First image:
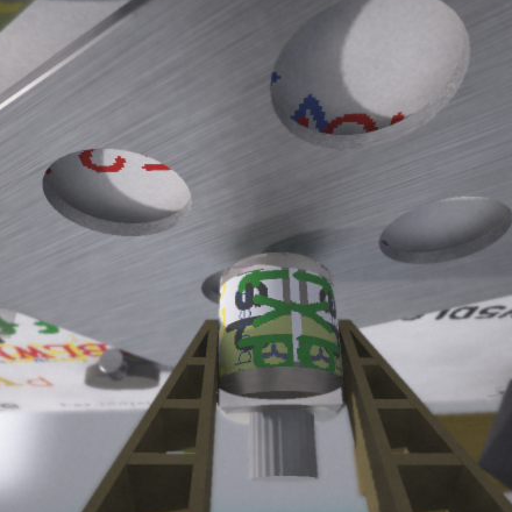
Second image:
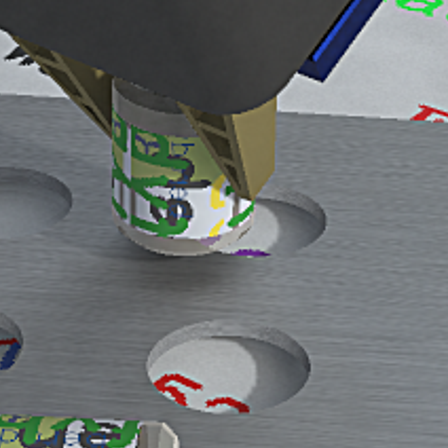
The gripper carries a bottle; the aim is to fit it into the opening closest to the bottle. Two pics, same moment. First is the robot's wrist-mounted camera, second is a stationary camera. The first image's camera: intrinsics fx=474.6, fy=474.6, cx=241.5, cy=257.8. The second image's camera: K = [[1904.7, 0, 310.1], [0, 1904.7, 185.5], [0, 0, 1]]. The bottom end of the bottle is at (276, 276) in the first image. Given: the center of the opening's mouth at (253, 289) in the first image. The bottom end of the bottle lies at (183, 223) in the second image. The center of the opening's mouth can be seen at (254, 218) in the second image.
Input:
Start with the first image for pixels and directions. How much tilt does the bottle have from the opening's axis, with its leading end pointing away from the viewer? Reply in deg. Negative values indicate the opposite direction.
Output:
0
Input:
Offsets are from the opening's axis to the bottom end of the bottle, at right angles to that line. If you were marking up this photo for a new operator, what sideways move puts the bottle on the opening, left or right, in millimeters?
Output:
Left, 6.1 mm
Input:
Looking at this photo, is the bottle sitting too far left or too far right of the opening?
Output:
It's sitting too far right.
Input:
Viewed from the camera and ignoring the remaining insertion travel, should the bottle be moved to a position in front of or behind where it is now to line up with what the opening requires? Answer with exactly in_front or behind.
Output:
behind
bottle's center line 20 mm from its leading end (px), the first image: (279, 355)
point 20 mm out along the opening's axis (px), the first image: (255, 359)
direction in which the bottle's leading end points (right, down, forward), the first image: [0.00, -0.87, 0.49]
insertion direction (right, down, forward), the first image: [-0.02, -0.87, 0.49]
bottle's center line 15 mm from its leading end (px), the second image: (184, 155)
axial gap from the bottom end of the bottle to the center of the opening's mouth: 4.2 mm
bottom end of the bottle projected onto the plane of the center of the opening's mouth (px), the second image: (183, 242)
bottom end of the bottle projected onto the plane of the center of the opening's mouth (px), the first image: (275, 261)
